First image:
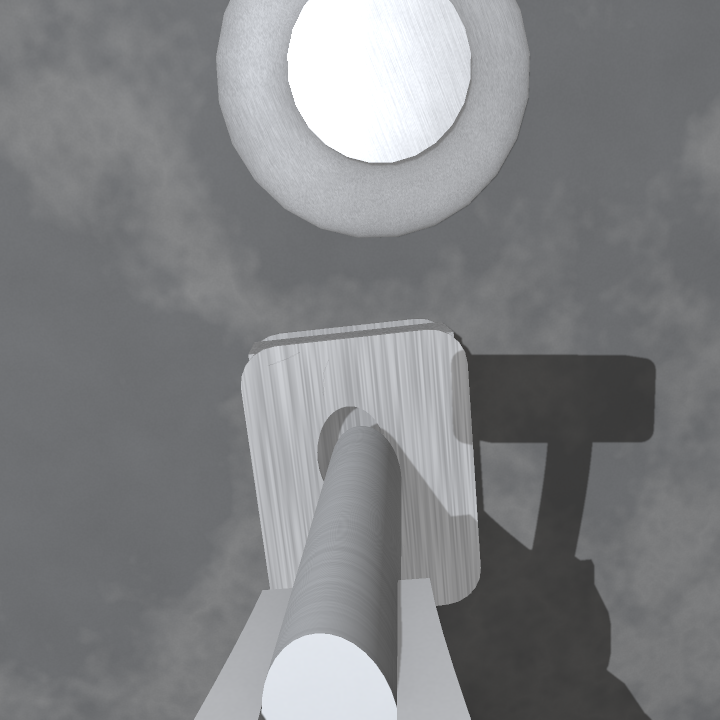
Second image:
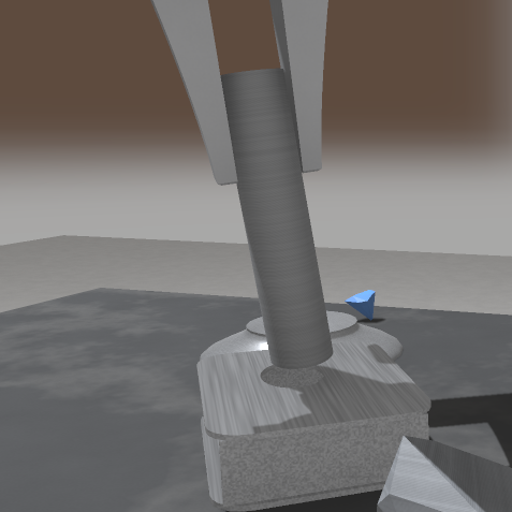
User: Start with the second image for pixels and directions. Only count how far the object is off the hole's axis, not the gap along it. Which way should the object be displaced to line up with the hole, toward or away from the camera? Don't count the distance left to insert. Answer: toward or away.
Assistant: away
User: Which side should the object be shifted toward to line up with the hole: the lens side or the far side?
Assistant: the far side
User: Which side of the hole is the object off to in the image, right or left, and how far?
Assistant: Right, 3.8 mm
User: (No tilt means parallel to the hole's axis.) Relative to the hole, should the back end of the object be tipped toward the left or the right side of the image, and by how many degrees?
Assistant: Toward the right side, 7 degrees
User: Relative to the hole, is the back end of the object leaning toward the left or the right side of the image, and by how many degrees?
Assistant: Toward the left side, 7 degrees
